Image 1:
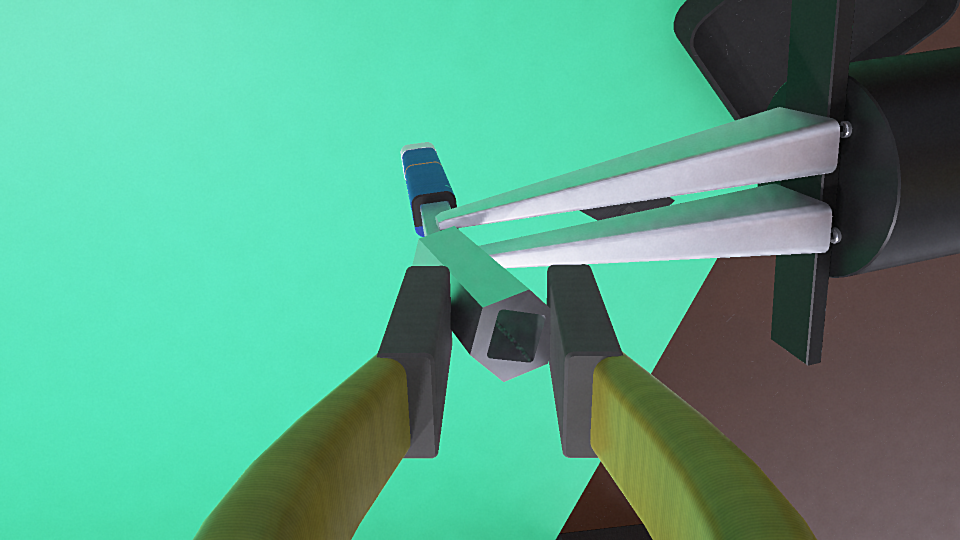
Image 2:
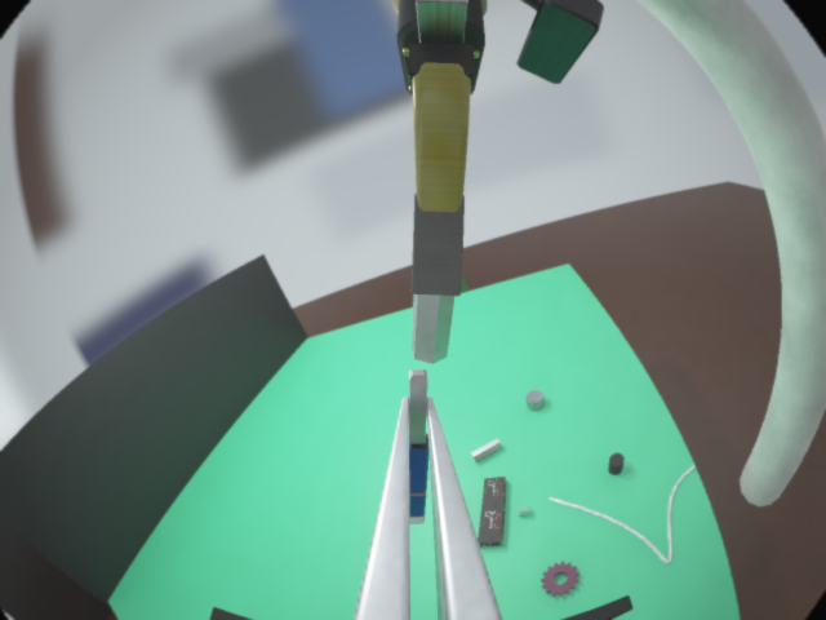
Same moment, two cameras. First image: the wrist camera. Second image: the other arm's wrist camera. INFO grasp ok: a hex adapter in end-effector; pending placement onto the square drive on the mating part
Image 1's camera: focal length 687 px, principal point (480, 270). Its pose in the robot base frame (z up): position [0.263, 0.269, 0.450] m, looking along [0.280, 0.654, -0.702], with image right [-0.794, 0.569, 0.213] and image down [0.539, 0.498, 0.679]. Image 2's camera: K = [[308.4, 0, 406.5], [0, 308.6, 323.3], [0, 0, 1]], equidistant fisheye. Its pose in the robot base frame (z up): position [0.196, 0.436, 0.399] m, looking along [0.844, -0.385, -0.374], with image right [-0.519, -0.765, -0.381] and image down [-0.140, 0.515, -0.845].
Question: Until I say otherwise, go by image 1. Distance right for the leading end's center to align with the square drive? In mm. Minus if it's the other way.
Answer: 1.2

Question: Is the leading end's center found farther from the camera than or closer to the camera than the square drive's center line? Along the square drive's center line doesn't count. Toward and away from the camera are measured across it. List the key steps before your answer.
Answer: Image 1: leading end at (445, 261), square drive at (450, 265)
Image 2: leading end at (428, 352), square drive at (418, 372)
Let g be the gap along the axis, d the offset away from image 1's camera, and s the offset to the right in image 1
s ≈ -1.2 mm
In image 1 it looks -1.3 mm out along the axis: 0.37 g + 0.93 d + 0.01 s = -1.3
In image 2 it looks 9.9 mm out along the axis: 0.86 g - 0.09 d - 0.5 s = 9.9
Solving: g = 10.2 mm, d = -5.5 mm
Final answer: Closer

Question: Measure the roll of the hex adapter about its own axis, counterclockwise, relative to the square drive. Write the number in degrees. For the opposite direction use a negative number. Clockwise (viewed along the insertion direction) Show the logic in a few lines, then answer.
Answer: Across its leading end, its midline runs from (436, 294) to (453, 227)
Matched to the square drive, that would run from (449, 294) to (440, 228)
So it's rolled about 22° clockwise
Final answer: -22

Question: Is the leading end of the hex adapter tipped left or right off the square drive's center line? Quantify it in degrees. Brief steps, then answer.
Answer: Leading end at (445, 261)
30 mm back along its center line: (483, 302)
If it were straight, that would be at (459, 311)
The difference has a component of 26.5 px right
At about 4.72 px/mm, that's 26.5 / 4.72 = 5.6 mm
Its rear end leans asin(5.6 / 30) = 11° that way, so its leading end points left
Final answer: 11 degrees left
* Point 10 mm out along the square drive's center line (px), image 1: (454, 279)
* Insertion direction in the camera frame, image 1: [-0.15, -0.36, 0.92]
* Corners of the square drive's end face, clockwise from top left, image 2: (410, 368), (425, 368), (426, 376), (410, 376)
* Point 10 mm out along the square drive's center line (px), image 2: (418, 354)
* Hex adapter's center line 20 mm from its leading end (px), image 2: (431, 318)
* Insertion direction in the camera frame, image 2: [0.00, 0.93, 0.37]
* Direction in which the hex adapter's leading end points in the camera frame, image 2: [-0.03, 0.85, 0.53]
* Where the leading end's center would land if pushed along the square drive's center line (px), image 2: (428, 370)
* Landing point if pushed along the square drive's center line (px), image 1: (441, 248)
